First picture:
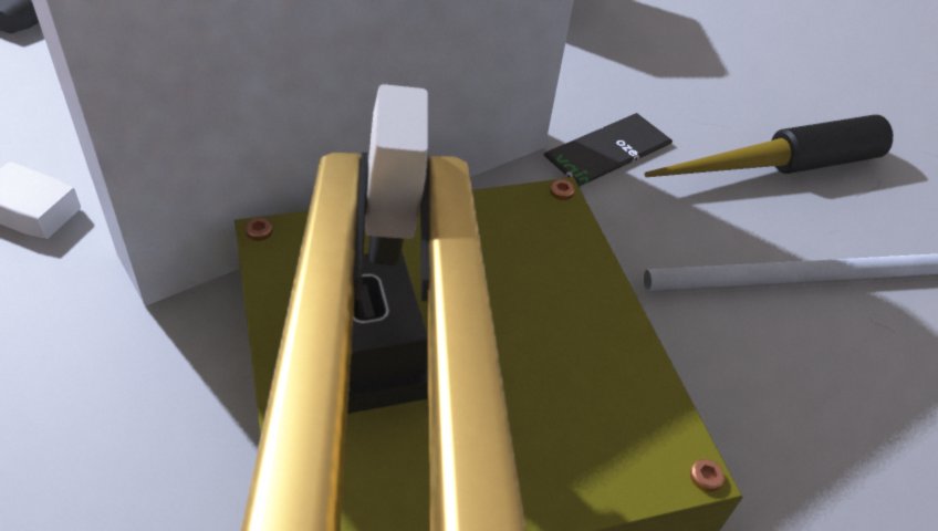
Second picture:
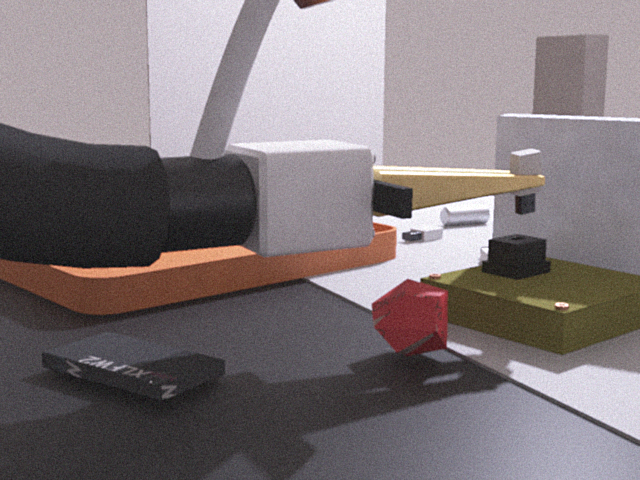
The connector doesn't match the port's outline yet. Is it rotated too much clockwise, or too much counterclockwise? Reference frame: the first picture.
It's rotated too much clockwise.
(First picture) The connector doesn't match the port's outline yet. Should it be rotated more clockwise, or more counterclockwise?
It should be rotated more counterclockwise.
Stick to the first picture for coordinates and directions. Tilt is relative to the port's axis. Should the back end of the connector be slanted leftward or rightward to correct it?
It should be slanted leftward.
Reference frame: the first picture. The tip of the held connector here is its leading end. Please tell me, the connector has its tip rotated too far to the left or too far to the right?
Too far to the left.
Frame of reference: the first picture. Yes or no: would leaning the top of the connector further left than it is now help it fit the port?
yes
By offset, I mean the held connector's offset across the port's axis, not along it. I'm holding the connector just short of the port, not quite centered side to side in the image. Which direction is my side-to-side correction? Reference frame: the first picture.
Leftward.
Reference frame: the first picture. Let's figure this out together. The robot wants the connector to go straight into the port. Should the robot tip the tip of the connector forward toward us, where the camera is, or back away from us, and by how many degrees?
Forward toward us, 7 degrees.
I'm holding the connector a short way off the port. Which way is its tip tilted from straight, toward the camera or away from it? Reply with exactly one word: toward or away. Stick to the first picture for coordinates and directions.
away
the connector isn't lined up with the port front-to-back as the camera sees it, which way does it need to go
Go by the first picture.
forward, toward the camera
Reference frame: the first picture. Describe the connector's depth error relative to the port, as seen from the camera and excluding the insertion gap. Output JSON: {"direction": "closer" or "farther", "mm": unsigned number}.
{"direction": "farther", "mm": 1.1}
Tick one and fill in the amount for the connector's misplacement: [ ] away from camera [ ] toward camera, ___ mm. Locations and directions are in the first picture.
Away from camera, 1.1 mm
